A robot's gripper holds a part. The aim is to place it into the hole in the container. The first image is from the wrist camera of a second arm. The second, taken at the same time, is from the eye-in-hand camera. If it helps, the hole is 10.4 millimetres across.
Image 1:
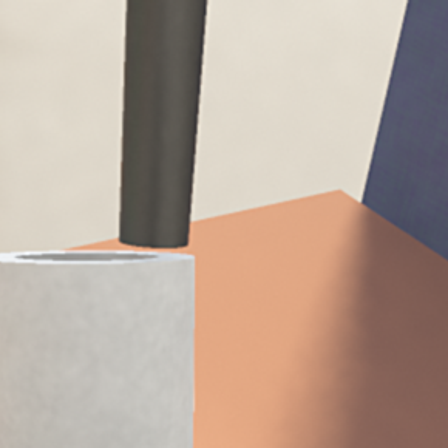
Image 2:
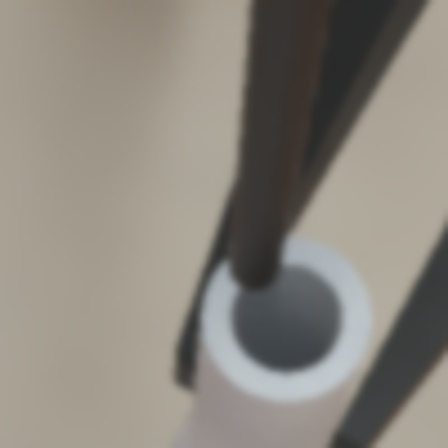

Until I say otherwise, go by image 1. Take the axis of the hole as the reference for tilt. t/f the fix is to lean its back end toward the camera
false

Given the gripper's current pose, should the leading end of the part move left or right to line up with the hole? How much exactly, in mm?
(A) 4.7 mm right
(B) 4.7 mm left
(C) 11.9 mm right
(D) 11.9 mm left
B

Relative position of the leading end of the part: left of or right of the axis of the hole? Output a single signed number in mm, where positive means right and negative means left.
+4.7

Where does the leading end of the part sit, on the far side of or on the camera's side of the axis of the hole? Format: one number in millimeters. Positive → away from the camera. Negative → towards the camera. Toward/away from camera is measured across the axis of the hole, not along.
-2.6

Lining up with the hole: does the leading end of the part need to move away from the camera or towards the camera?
Away
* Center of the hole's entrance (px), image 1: [86, 256]
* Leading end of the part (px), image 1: [153, 242]
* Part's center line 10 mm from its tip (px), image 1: [161, 91]
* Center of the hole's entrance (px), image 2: [286, 318]
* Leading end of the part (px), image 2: [254, 266]
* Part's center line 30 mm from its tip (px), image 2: [280, 79]
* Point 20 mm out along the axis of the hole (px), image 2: [306, 236]
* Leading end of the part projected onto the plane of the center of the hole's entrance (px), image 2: [253, 270]
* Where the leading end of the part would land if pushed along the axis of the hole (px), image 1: [153, 258]

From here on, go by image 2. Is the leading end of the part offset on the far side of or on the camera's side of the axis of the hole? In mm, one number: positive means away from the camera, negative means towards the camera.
+3.8

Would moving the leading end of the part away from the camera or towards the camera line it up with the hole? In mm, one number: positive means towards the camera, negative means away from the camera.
+3.8
